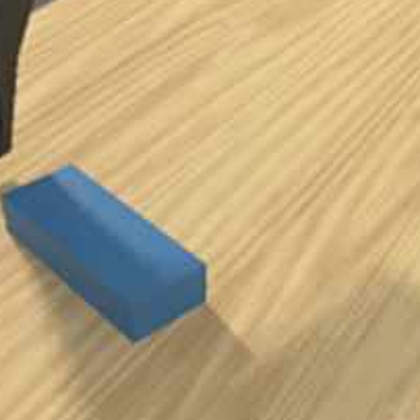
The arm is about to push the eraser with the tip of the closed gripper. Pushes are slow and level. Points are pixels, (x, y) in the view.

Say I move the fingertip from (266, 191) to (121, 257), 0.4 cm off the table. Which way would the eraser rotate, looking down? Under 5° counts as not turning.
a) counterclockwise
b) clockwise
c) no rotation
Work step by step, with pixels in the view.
In the view, it goes mostly left.
The center of mass is at (100, 246).
The push's line passes below the center of mass.
Pushing left, below the center of mass, turns it clockwise.
Answer: b
